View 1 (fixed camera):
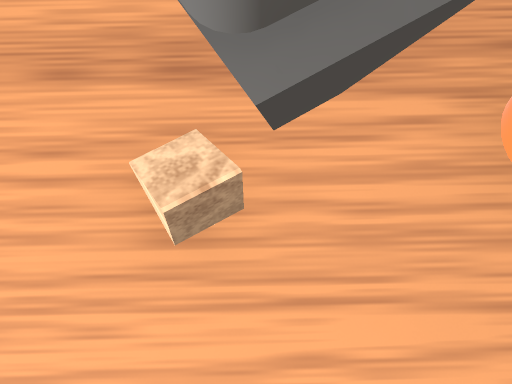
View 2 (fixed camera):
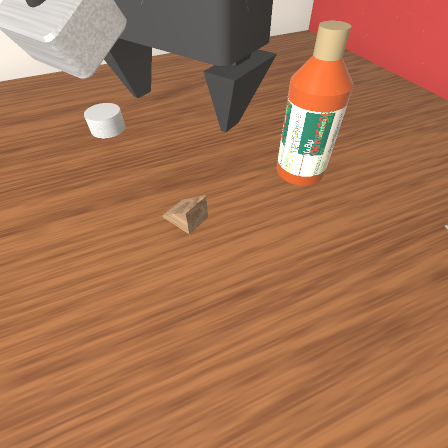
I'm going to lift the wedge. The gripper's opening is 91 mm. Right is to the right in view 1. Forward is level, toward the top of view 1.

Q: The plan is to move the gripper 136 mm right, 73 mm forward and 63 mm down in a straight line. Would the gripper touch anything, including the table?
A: Yes.
